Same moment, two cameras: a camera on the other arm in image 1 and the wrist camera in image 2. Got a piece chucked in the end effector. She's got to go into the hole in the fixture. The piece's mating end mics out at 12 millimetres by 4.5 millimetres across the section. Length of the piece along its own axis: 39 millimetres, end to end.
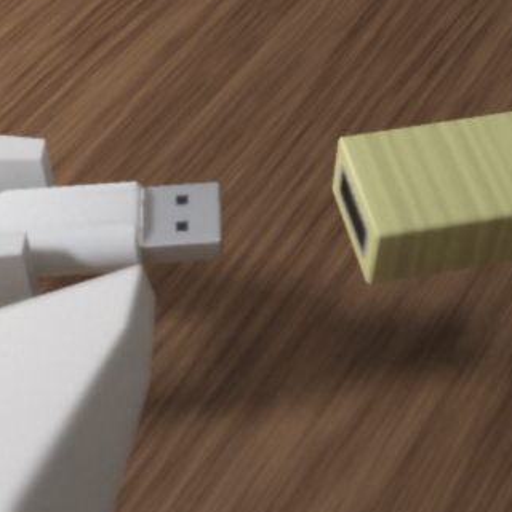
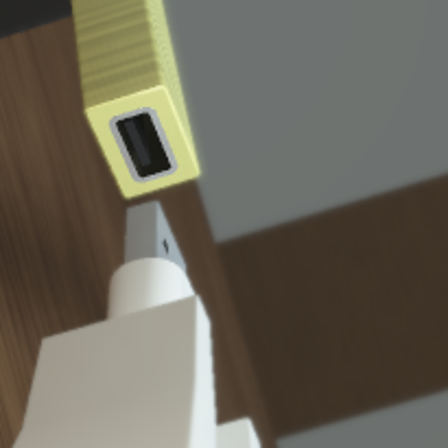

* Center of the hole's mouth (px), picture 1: [353, 210]
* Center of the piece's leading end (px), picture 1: [221, 220]
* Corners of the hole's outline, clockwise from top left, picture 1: [342, 168], [366, 232], [363, 253], [340, 190]
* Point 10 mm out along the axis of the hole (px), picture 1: [289, 220]
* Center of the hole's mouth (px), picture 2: [144, 145]
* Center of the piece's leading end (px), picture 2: [156, 237]
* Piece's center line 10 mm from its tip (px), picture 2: [155, 287]
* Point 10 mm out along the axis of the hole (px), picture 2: [152, 193]
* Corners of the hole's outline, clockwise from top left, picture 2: [114, 121], [148, 110], [172, 168], [139, 178]
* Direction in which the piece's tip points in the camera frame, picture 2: [0.01, -0.45, 0.89]
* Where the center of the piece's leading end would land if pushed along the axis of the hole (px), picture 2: [139, 135]
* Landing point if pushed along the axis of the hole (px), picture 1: [348, 200]
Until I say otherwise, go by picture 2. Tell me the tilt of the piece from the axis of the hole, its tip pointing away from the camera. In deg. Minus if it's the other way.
10
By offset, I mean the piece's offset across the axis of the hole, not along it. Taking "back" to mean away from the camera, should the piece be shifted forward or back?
back
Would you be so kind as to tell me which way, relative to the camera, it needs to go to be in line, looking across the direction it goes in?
Away from the camera
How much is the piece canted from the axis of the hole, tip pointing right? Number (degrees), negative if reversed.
7
